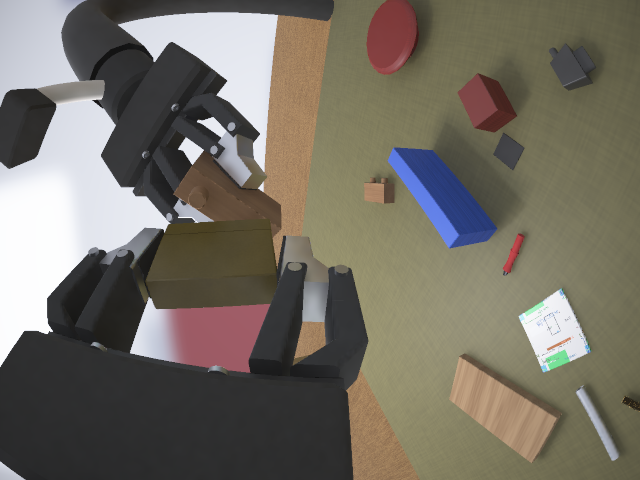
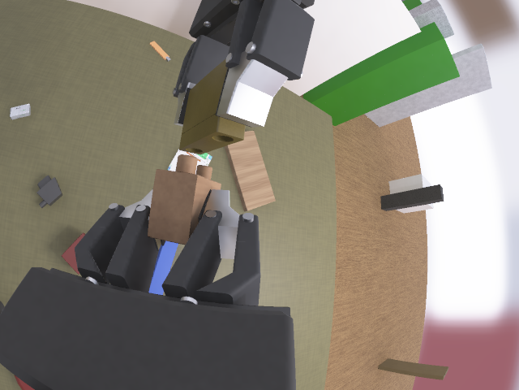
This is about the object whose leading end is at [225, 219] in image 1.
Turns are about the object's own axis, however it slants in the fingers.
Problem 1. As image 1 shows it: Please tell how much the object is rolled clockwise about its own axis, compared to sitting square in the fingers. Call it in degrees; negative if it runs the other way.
0

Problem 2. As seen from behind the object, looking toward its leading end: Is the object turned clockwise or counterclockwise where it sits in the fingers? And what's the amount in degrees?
0°
